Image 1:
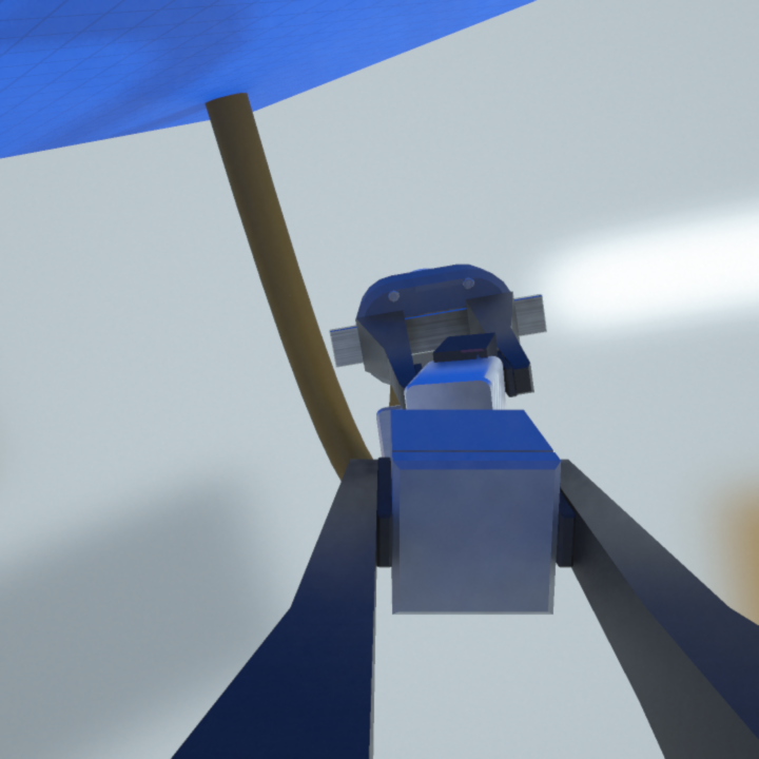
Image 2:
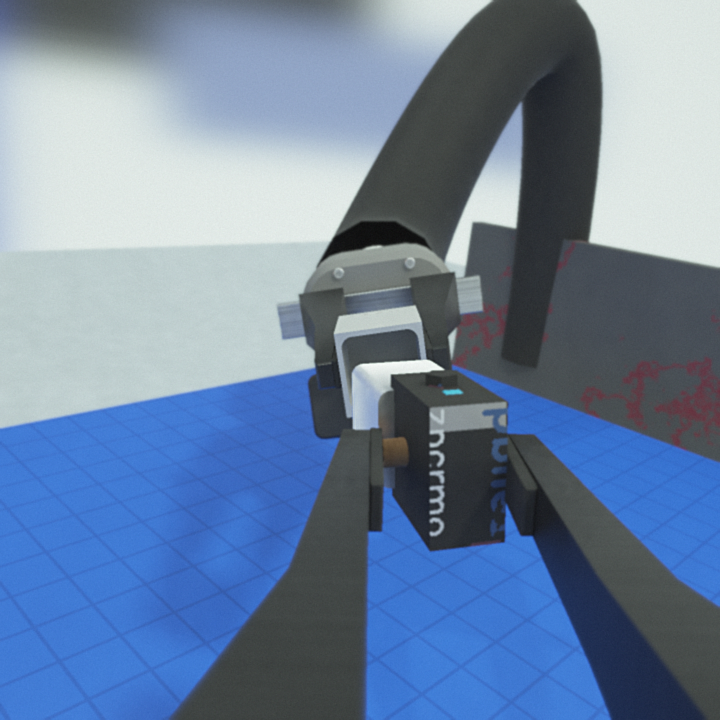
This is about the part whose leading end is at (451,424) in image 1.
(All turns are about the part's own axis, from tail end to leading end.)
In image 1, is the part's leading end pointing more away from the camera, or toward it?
toward
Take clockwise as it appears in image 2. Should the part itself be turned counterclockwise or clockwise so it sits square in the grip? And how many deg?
clockwise, 3°
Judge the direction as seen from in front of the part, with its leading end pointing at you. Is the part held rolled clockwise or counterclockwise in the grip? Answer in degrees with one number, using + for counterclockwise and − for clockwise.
-3
